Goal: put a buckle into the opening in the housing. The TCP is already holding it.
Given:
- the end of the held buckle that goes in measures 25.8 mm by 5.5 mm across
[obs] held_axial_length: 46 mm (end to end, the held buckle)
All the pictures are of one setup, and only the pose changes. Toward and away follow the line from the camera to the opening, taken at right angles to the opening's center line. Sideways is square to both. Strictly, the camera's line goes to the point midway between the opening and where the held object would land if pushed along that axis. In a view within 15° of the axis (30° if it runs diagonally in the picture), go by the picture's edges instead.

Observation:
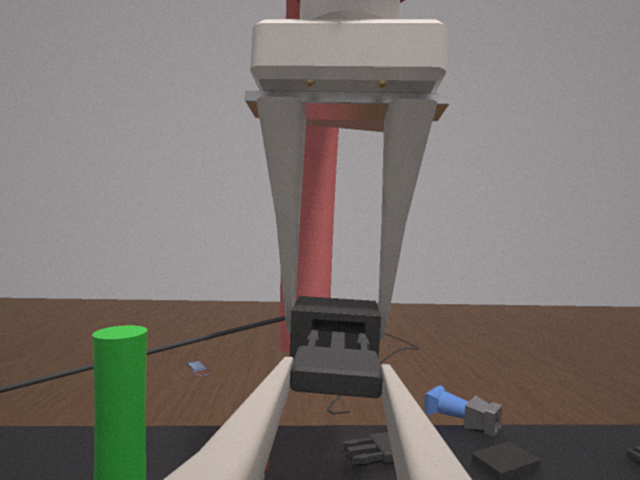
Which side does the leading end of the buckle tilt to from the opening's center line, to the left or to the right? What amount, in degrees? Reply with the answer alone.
0 deg
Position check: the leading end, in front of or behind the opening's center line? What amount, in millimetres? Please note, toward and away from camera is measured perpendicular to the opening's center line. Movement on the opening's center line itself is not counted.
0 mm
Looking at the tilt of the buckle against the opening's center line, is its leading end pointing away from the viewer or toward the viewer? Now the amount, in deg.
0 deg
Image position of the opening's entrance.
(338, 327)

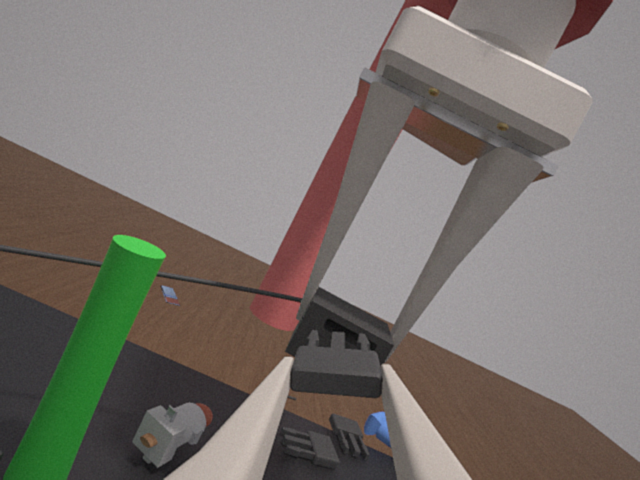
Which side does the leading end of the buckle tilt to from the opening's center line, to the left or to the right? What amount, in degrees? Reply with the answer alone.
left, 1 deg
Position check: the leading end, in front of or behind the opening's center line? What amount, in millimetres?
in front, 3 mm
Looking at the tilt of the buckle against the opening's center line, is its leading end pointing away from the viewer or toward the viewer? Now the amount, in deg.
away, 1 deg
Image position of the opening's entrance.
(349, 336)

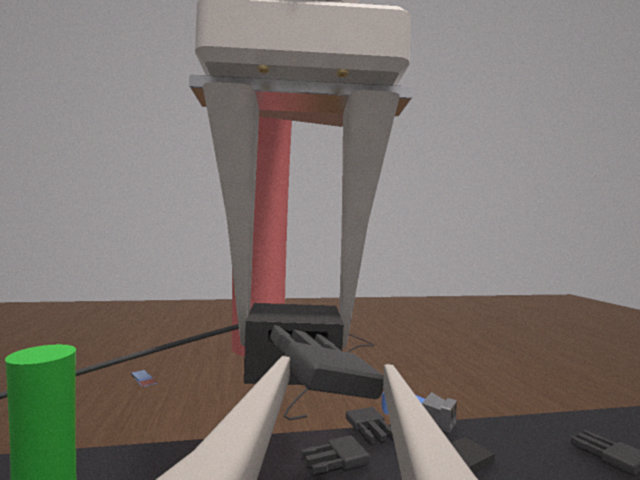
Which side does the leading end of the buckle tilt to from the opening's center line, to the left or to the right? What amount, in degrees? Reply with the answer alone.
left, 22 deg
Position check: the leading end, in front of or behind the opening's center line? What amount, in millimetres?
in front, 2 mm
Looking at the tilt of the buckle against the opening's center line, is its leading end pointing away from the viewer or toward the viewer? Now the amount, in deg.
toward, 2 deg
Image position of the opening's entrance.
(298, 337)

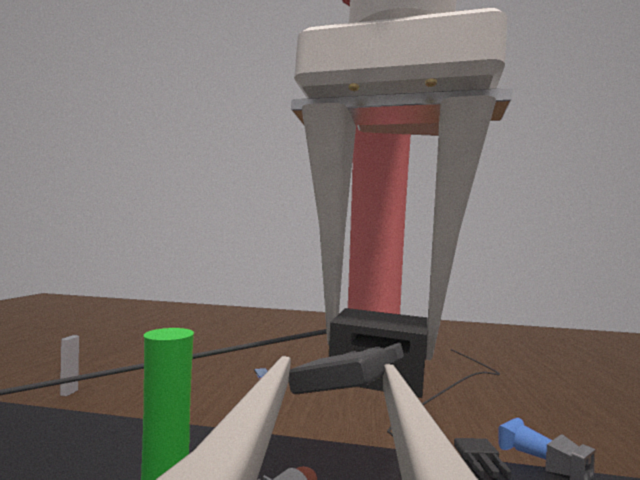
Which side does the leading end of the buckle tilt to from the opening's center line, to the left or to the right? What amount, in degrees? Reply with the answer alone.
right, 16 deg
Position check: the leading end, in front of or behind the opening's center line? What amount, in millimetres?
behind, 2 mm
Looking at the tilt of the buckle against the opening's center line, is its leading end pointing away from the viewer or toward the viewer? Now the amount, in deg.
away, 1 deg
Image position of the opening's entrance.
(379, 343)

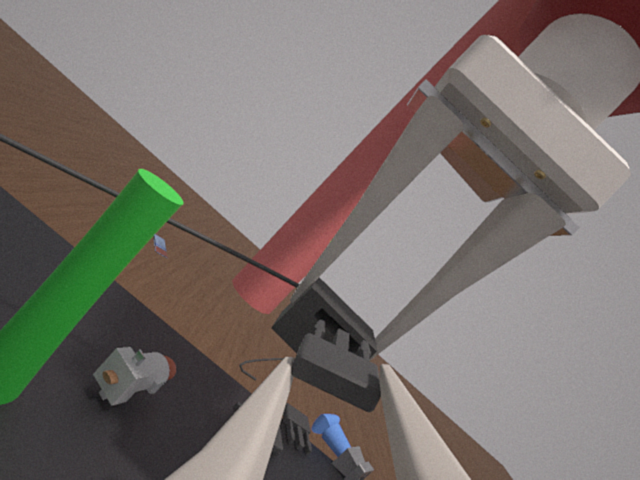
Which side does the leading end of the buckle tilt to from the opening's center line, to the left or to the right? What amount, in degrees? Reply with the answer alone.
right, 1 deg
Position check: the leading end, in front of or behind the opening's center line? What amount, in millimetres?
in front, 2 mm
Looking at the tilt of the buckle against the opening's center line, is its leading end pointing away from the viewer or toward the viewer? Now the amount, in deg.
toward, 1 deg
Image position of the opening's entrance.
(337, 331)

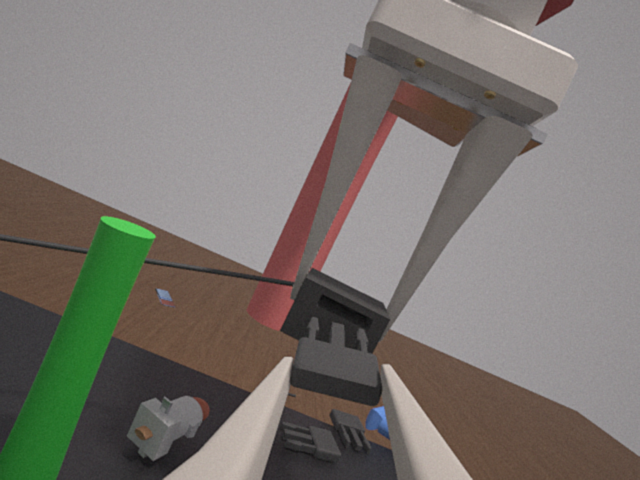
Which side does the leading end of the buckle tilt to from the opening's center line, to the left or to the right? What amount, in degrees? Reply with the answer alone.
left, 1 deg
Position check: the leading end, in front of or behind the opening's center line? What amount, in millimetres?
behind, 5 mm
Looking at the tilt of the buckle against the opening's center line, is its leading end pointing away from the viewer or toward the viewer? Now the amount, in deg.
toward, 7 deg
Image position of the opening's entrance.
(344, 312)

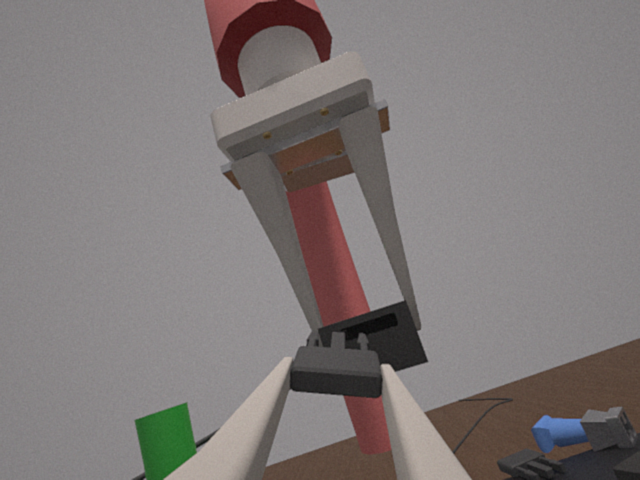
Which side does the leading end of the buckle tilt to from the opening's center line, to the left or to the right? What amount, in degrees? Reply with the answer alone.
left, 7 deg
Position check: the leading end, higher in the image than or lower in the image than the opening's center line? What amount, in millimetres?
lower, 4 mm
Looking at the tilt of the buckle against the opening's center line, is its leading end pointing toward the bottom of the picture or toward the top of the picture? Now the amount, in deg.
up, 16 deg
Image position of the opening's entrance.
(369, 327)

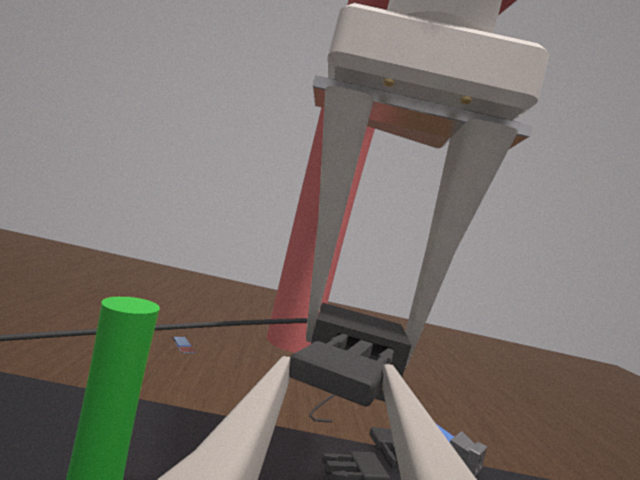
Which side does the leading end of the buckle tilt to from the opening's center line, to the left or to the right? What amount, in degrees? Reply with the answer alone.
right, 17 deg
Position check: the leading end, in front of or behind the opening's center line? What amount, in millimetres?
in front, 2 mm
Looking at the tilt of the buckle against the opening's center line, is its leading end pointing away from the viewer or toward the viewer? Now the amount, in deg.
away, 8 deg
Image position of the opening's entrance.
(364, 347)
